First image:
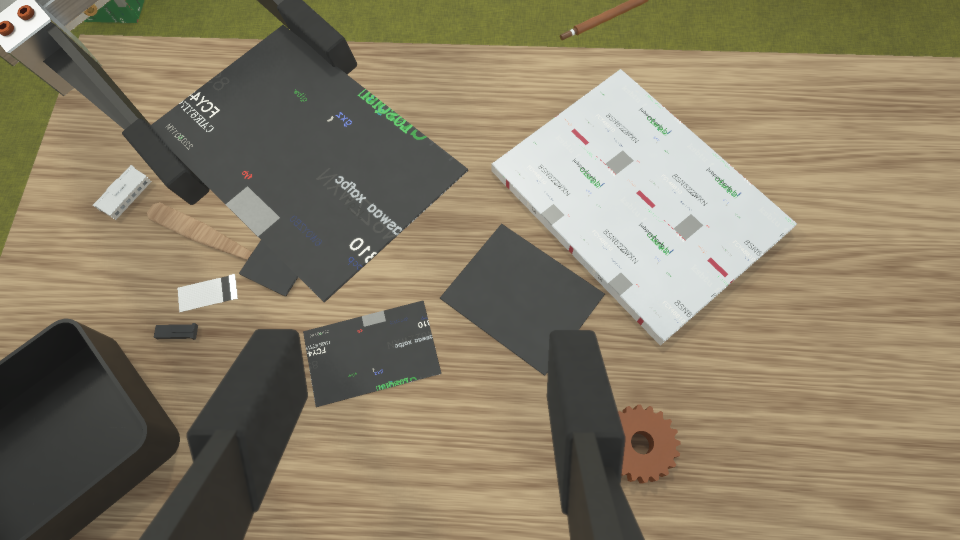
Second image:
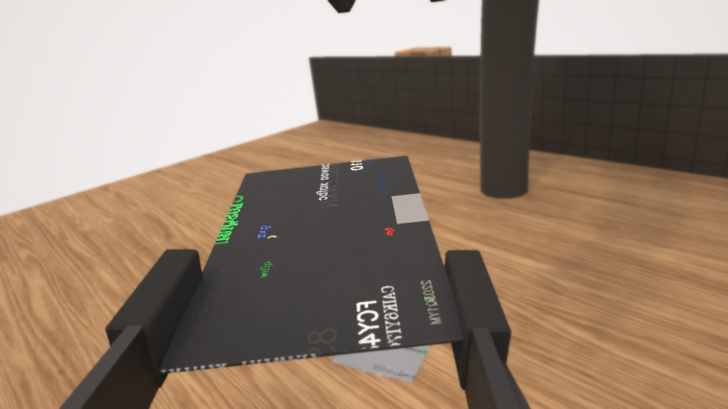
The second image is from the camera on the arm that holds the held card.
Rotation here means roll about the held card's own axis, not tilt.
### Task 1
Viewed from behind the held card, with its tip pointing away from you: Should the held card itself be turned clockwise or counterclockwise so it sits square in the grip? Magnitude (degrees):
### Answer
5.5° clockwise

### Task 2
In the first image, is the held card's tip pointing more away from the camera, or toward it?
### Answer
Toward

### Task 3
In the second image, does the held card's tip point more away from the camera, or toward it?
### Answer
Away

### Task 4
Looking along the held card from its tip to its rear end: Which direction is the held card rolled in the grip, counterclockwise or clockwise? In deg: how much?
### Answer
5.5° clockwise

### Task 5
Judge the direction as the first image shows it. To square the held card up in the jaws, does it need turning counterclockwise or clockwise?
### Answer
Counterclockwise
